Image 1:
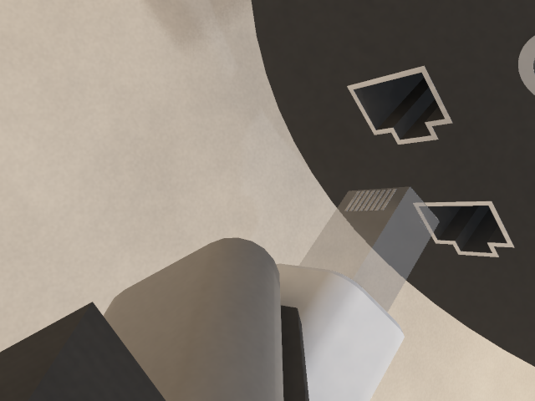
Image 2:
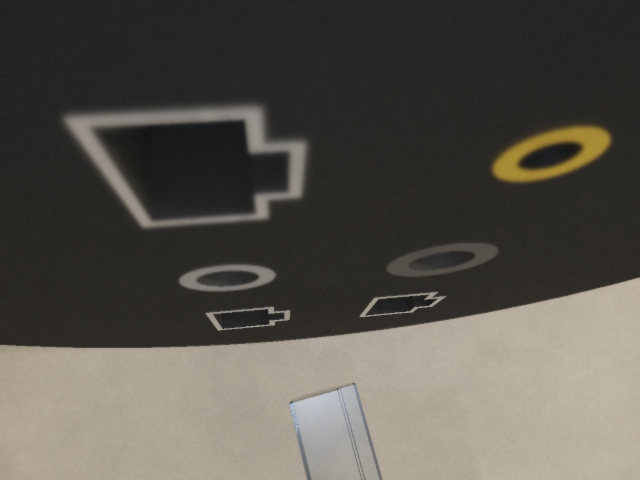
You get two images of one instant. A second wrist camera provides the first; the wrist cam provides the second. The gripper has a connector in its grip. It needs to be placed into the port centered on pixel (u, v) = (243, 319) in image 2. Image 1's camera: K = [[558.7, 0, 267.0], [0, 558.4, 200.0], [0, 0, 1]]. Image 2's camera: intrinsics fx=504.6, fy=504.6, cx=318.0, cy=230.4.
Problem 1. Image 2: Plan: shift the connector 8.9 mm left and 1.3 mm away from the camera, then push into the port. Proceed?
No. Tilt the connector's rear end 9 deg left and 3 deg towards the camera, pivoting on its leading end. Twist it 4 deg clockwise, as seen from its rear end. Then make that move, and slide it straight in.
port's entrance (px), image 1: (397, 103)
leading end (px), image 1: (392, 204)
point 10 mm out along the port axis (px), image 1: (357, 146)
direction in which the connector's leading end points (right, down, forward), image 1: [0.55, -0.76, 0.36]
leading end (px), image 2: (314, 393)
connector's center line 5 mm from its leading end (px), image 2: (324, 432)
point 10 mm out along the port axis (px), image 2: (247, 393)
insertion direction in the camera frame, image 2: [-0.11, -0.94, 0.34]
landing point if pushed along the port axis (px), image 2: (306, 311)
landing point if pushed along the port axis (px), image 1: (432, 154)
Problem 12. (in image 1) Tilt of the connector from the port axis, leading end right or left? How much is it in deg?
6 deg left
